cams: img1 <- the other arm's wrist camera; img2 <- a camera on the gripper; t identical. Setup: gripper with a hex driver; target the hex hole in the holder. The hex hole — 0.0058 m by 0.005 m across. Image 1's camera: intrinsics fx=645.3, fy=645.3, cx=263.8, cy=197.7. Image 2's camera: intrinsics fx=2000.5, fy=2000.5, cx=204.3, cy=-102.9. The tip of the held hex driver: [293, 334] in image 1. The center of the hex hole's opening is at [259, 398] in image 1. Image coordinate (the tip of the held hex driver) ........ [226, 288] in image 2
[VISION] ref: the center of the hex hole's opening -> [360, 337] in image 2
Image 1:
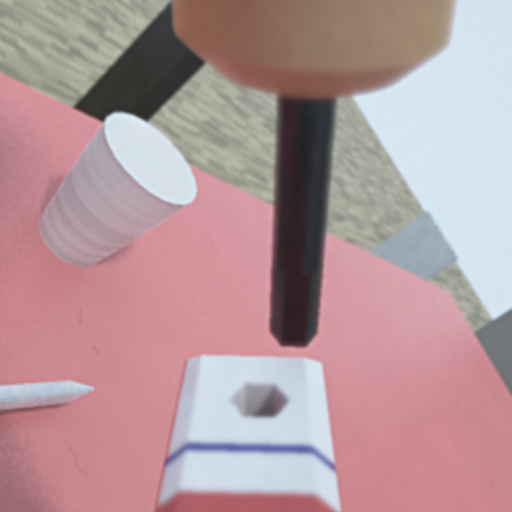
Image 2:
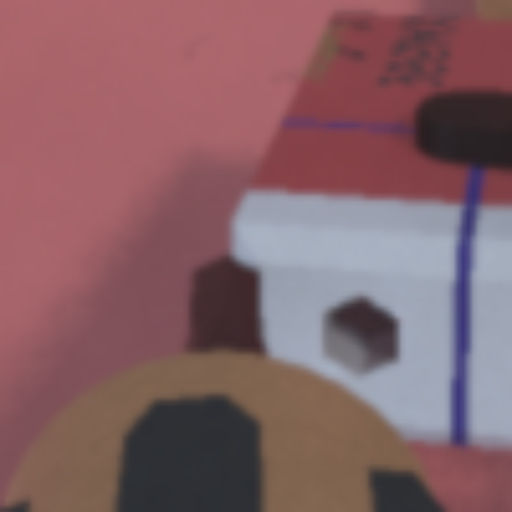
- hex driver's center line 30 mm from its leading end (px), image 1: [309, 63]
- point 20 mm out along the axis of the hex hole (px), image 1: [264, 203]
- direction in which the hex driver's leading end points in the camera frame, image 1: [-0.02, 0.86, 0.51]
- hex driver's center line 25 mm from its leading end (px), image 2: [222, 477]
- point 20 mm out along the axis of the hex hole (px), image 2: [319, 486]
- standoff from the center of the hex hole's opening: 2 mm
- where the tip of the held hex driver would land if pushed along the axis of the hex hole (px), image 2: [230, 278]
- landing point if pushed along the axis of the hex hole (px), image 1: [292, 347]
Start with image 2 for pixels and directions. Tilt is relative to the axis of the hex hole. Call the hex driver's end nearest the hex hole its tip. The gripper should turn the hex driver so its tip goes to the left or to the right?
So the tip goes to the right.
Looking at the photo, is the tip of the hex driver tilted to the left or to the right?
To the left.
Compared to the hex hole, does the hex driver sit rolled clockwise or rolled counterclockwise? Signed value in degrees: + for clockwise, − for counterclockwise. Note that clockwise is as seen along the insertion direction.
1
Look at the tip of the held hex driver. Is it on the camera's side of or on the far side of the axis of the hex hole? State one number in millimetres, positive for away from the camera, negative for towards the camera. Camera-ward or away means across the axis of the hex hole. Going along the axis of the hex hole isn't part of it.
-1
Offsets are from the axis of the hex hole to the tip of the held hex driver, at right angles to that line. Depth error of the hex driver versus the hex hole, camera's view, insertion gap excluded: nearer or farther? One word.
nearer
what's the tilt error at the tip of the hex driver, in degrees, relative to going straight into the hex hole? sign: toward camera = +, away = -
-3°
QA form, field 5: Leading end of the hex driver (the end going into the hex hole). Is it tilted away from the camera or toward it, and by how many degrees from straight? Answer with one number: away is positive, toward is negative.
3°
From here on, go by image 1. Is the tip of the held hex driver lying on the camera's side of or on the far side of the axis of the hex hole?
far side
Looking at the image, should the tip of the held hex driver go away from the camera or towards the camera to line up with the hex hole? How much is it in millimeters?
towards, 9 mm
